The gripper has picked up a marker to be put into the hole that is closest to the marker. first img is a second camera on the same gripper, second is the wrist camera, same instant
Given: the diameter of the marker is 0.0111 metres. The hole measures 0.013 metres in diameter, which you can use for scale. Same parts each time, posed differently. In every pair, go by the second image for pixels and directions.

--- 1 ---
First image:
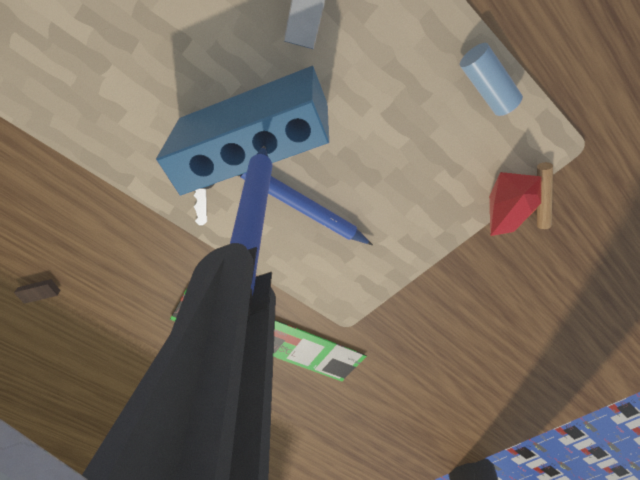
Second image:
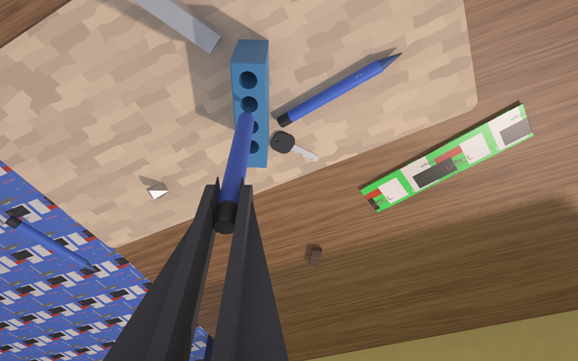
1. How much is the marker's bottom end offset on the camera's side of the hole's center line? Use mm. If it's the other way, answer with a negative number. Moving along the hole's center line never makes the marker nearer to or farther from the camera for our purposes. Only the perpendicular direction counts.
0.0
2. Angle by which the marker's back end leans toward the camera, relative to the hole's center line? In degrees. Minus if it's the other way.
0.0
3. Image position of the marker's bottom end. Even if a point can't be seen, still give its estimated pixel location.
(248, 107)
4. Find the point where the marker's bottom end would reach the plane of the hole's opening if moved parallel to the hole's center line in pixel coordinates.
(249, 104)
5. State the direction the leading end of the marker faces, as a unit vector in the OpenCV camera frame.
[-0.01, -0.62, 0.79]

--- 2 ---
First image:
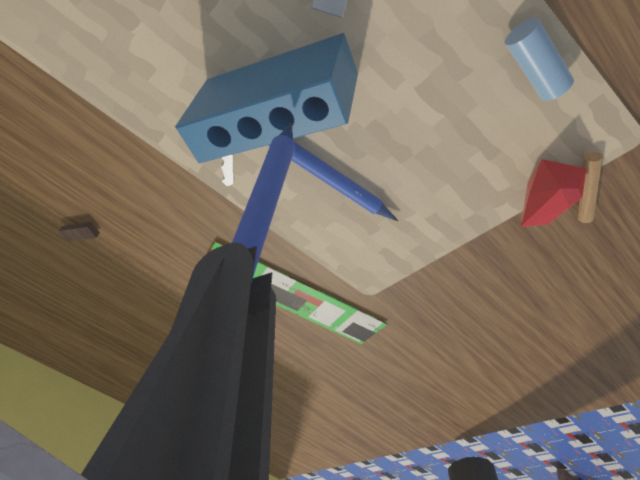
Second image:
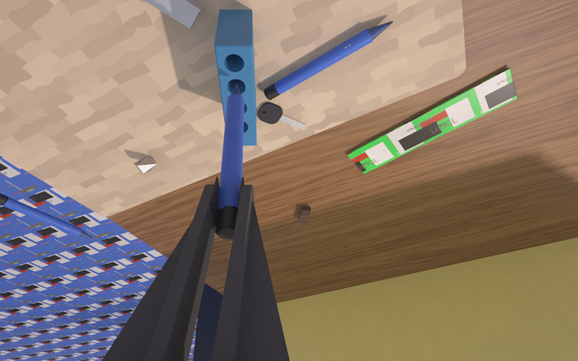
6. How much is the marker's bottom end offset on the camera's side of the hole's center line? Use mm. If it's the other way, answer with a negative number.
6.2
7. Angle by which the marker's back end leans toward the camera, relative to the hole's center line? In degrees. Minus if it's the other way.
0.0
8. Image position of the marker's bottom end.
(236, 84)
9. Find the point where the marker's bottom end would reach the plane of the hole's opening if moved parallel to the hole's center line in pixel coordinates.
(237, 79)
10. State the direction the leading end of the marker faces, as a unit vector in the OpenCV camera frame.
[-0.07, -0.75, 0.65]
